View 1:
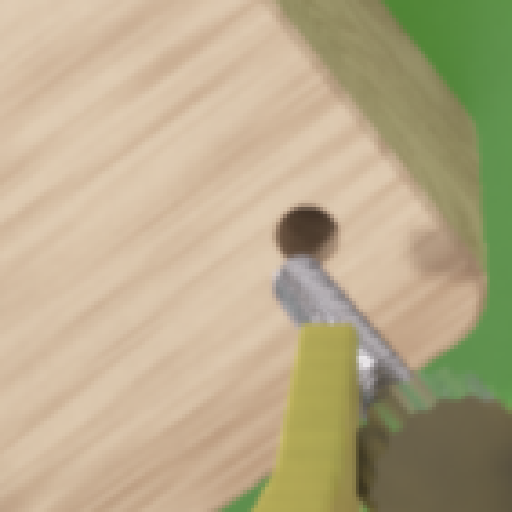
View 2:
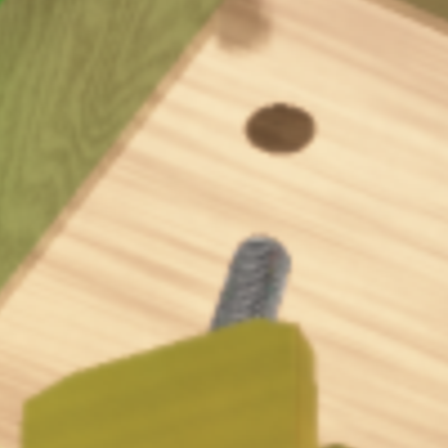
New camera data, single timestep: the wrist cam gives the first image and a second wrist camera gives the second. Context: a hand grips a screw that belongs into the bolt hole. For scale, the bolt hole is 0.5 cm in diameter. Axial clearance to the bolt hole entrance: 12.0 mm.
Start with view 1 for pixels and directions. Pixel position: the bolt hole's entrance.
[307, 236]
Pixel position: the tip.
[298, 281]
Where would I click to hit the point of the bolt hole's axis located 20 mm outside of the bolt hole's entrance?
[284, 345]
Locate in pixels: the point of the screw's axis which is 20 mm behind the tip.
[391, 399]
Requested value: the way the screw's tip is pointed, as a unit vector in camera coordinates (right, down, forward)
[-0.36, -0.16, 0.92]
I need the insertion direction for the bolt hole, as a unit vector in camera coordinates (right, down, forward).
[-0.01, -0.17, 0.98]
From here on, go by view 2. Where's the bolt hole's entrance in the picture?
[280, 129]
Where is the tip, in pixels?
[262, 260]
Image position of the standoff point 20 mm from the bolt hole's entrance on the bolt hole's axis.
[279, 352]
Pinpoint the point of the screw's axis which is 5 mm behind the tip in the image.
[251, 297]
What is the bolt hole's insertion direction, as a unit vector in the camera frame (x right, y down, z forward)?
[0.02, -0.65, 0.76]
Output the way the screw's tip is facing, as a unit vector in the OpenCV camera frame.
[0.17, -0.37, 0.91]
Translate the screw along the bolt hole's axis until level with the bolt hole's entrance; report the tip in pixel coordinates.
[264, 131]
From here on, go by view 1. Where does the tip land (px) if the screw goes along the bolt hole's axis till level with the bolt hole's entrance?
[310, 222]
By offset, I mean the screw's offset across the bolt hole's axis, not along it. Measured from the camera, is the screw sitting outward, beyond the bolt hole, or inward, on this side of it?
Inward
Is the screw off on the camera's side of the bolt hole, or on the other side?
the camera's side
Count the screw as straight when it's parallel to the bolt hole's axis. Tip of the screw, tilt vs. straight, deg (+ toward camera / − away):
-5°
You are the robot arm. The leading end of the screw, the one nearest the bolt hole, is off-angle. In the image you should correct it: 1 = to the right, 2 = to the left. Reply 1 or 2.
1
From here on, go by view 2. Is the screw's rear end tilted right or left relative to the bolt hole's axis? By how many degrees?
Left, 8 degrees
